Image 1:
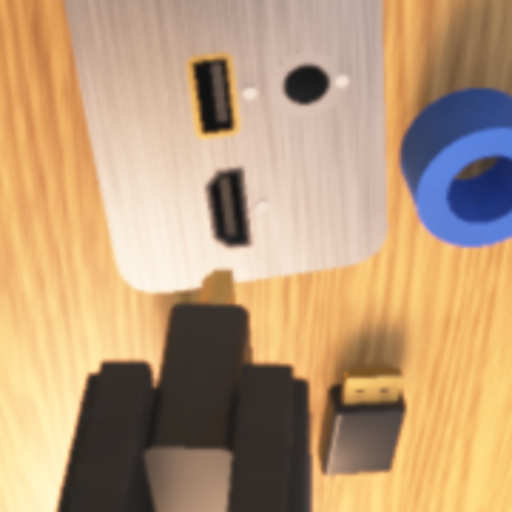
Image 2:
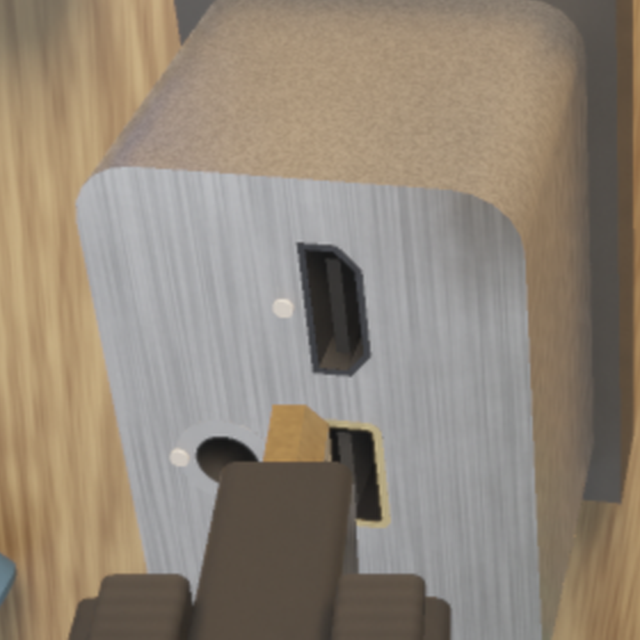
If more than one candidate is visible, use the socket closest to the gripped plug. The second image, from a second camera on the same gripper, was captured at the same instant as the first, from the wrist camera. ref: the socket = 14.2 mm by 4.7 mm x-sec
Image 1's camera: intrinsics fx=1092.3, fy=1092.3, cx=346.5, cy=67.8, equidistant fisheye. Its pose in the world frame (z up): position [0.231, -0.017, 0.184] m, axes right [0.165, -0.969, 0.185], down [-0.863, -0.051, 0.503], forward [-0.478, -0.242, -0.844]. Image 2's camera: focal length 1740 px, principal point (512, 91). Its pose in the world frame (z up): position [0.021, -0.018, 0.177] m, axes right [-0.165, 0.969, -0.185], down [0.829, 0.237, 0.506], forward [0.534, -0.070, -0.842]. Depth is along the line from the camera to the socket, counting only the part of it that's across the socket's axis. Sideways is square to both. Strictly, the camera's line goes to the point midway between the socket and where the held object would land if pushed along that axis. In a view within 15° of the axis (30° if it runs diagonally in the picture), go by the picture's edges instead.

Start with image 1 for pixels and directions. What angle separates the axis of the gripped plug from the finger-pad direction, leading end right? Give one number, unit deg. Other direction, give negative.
0
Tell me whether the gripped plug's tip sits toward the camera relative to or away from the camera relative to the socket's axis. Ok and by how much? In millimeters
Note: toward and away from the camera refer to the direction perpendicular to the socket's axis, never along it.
0.1 mm away
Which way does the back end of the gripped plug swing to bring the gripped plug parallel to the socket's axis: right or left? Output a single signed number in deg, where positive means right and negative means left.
11
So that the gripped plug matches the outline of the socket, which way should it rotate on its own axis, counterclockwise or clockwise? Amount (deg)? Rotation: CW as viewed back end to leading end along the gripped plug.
2° counterclockwise
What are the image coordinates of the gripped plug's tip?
(220, 305)
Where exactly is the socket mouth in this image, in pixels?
(228, 210)
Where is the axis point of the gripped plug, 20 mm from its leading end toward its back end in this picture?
(206, 413)
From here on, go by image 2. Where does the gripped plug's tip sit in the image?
(305, 465)
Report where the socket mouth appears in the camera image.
(335, 311)
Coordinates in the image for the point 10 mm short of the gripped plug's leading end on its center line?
(292, 552)
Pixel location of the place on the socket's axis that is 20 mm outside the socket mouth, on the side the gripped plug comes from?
(272, 455)
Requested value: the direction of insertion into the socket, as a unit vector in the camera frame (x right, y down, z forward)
[0.18, -0.51, 0.84]
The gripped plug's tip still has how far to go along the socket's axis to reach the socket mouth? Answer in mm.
20.9 mm
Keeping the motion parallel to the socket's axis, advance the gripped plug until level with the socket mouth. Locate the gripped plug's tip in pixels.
(368, 313)
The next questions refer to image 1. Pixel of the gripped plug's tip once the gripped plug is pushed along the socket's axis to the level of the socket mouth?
(207, 213)
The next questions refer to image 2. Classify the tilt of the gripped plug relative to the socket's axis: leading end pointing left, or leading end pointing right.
Left
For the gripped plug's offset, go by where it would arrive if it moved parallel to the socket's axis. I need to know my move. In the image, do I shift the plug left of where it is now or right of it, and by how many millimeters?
Left of it, 2.9 mm
